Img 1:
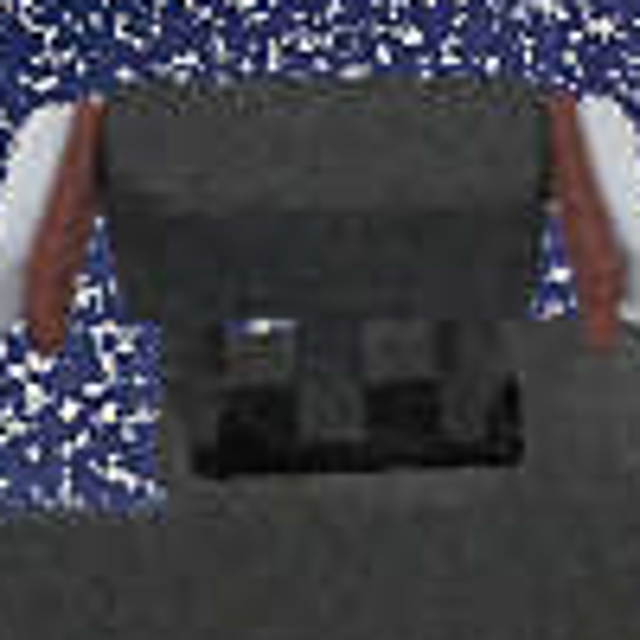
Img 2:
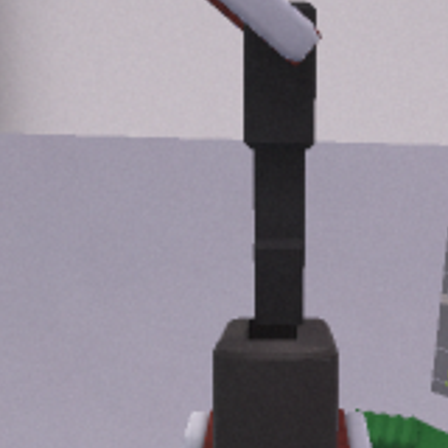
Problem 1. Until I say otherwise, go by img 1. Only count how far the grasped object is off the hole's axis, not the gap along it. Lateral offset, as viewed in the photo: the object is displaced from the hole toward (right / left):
Left
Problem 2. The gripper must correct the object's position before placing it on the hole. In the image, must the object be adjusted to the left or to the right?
To the right
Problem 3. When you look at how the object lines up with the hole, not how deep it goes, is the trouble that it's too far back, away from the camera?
Yes
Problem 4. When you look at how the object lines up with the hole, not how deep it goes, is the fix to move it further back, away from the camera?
No
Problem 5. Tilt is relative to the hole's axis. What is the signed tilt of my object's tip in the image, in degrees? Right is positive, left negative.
-5°
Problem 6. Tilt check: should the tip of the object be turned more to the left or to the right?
right
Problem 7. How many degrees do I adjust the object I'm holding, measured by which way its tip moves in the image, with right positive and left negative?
5°
